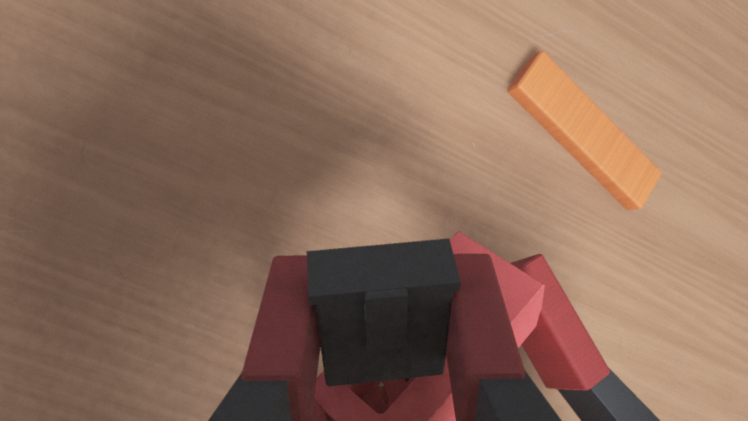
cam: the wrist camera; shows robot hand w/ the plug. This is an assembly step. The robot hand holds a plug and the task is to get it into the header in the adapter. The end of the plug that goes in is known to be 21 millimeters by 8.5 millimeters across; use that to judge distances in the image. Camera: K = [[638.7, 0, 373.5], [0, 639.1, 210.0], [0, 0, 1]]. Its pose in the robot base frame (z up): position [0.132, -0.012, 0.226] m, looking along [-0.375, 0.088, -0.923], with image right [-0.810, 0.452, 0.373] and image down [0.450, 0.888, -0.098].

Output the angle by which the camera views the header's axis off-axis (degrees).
25°
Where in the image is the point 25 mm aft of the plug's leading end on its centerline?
[381, 269]
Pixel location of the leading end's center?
[382, 360]
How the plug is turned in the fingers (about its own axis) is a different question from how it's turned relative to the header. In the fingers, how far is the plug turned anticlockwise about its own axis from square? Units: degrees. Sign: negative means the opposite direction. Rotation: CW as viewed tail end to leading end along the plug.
6
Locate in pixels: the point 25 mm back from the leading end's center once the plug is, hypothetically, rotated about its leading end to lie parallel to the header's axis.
[362, 289]
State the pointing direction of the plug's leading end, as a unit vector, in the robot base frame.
[0.05, 0.71, -0.71]
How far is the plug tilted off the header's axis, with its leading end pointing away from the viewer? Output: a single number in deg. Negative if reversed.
-7
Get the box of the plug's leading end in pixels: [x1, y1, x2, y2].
[323, 335, 444, 387]
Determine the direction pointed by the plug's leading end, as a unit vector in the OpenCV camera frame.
[0.02, 0.72, 0.70]
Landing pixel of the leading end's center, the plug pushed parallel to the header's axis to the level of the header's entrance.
[386, 374]
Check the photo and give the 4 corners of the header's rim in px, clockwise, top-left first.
[420, 305], [456, 331], [380, 416], [345, 385]
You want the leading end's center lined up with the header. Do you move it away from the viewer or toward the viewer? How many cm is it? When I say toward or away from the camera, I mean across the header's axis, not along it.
away, 0.23 cm
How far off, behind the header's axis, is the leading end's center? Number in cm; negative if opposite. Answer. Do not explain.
-0.23
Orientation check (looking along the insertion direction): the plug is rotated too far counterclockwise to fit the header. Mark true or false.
False
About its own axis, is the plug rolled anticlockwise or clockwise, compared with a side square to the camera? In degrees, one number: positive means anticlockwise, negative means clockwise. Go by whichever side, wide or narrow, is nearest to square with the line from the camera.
6
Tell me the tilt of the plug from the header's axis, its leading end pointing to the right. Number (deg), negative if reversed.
-8
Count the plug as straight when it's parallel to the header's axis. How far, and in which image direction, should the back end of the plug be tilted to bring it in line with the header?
8° to the left
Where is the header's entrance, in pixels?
[401, 358]
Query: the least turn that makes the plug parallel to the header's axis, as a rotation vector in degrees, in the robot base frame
[-3, 7, 7]
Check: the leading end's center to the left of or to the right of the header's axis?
left
